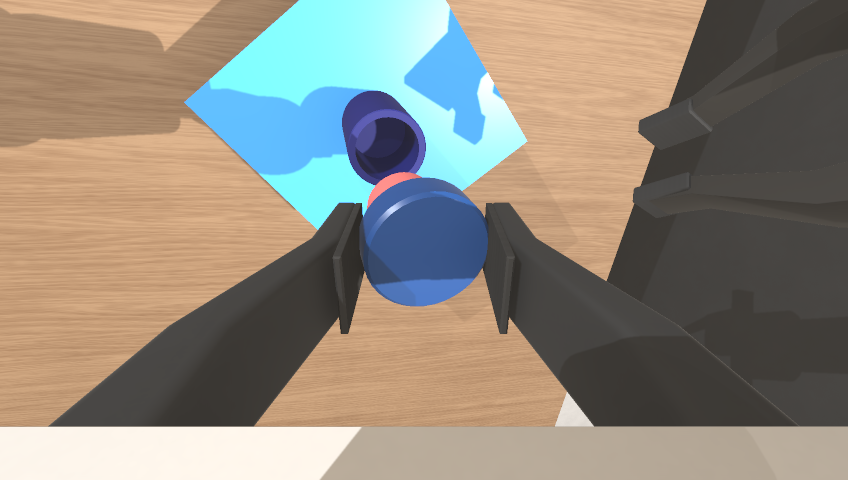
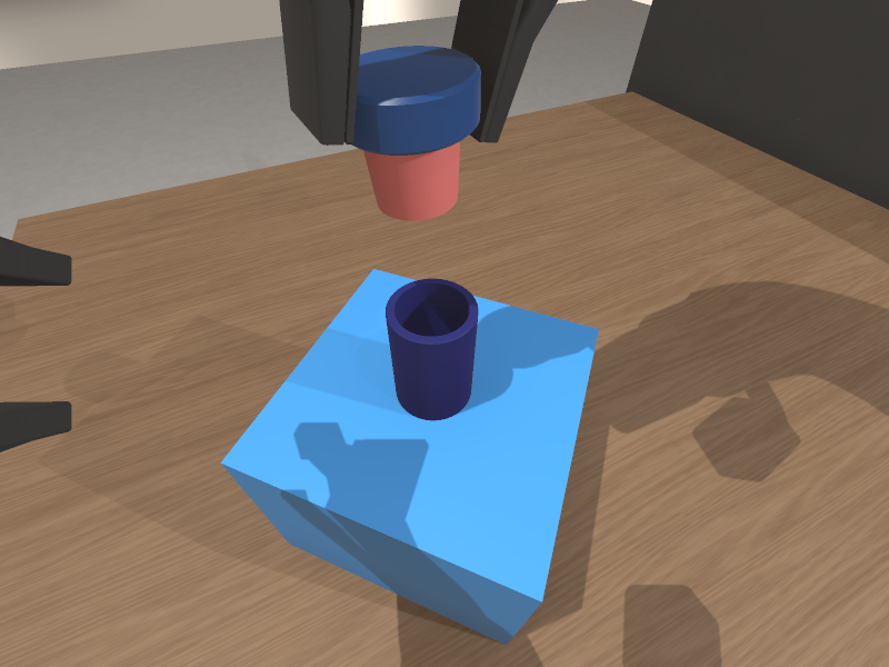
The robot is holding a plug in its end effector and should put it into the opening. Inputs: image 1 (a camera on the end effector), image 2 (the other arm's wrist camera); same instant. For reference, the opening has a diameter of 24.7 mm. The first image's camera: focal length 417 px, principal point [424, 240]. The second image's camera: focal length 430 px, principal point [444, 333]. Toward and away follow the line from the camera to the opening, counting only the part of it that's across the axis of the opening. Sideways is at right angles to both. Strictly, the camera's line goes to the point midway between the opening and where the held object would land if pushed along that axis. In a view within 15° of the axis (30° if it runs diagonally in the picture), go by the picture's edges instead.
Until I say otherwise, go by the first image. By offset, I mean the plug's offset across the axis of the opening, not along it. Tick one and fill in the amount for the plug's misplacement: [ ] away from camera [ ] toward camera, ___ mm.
Away from camera, 7.1 mm
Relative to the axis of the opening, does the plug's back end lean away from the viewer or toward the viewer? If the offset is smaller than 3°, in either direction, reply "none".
none
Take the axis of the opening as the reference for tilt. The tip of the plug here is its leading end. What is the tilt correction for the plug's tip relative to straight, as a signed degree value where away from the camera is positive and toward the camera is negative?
+2°
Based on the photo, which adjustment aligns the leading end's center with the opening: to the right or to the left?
right
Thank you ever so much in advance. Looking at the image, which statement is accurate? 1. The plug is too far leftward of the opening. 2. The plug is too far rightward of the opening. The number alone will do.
1
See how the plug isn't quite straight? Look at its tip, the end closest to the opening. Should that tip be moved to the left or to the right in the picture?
Right
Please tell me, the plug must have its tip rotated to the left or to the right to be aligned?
To the right.
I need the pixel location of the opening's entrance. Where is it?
[387, 149]
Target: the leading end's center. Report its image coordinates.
[402, 205]
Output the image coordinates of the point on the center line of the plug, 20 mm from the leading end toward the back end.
[418, 234]
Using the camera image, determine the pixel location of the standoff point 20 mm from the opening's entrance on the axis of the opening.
[395, 166]
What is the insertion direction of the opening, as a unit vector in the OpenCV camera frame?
[-0.22, -0.46, 0.86]
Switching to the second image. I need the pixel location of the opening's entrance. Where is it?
[431, 308]
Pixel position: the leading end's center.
[417, 197]
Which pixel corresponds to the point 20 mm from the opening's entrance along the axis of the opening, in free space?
[430, 259]
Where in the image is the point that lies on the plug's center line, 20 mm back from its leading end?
[409, 122]
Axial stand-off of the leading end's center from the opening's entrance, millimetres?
35.8 mm
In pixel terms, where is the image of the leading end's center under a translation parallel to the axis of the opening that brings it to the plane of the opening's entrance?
[421, 293]
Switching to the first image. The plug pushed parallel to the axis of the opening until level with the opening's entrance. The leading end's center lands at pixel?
[386, 170]
